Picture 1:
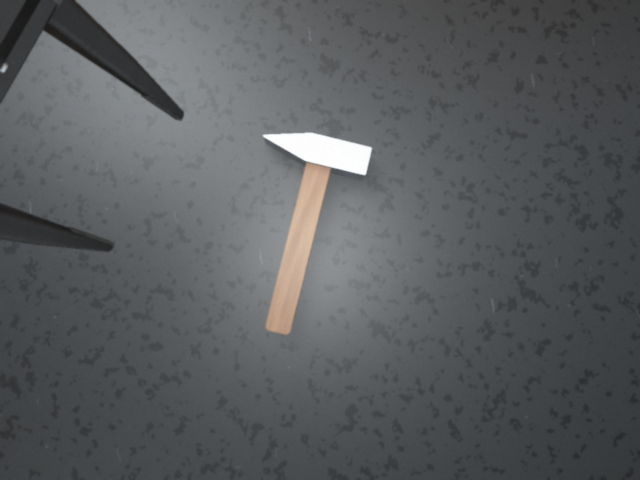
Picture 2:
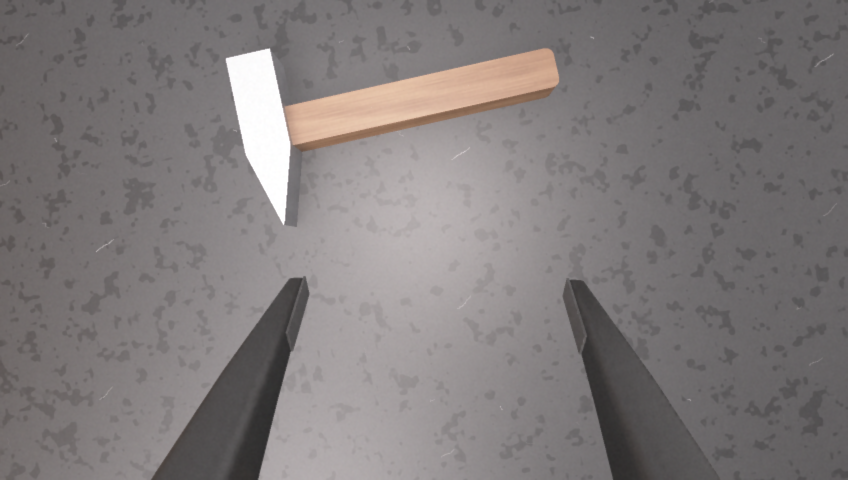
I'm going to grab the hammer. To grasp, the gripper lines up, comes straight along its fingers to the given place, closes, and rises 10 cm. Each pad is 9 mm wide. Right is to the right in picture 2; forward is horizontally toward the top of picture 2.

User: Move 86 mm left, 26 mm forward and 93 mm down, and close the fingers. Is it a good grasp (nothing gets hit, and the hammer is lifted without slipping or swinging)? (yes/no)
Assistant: no

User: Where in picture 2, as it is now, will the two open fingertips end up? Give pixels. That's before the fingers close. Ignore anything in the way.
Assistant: [196, 224] and [358, 225]

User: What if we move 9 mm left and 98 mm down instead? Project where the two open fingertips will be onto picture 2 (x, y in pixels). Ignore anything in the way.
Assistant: [337, 272] and [498, 273]

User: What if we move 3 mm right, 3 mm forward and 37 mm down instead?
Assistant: [337, 271] and [547, 273]

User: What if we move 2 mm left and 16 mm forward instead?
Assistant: [303, 238] and [559, 239]

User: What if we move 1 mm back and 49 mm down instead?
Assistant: [336, 278] and [534, 280]

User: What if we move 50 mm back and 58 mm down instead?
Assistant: [339, 383] and [530, 386]

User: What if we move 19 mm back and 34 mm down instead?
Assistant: [328, 324] and [542, 326]

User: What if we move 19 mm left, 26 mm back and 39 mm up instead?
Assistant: [196, 394] and [531, 398]

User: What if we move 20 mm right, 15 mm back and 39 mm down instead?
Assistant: [378, 312] and [587, 314]
